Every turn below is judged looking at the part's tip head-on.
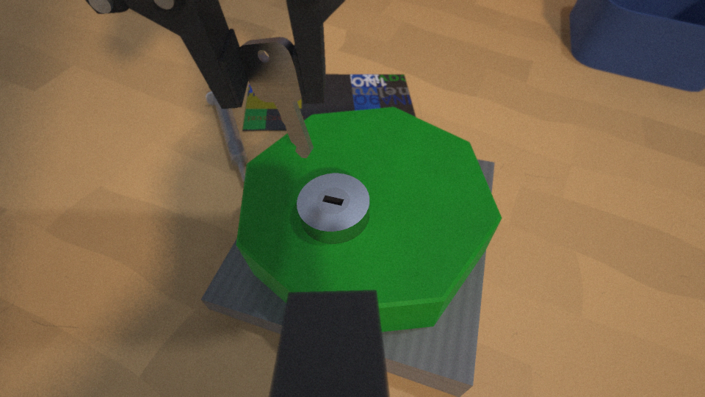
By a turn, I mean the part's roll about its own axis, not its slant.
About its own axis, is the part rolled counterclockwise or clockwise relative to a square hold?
counterclockwise

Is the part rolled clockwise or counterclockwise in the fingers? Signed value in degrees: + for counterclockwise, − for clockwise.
21
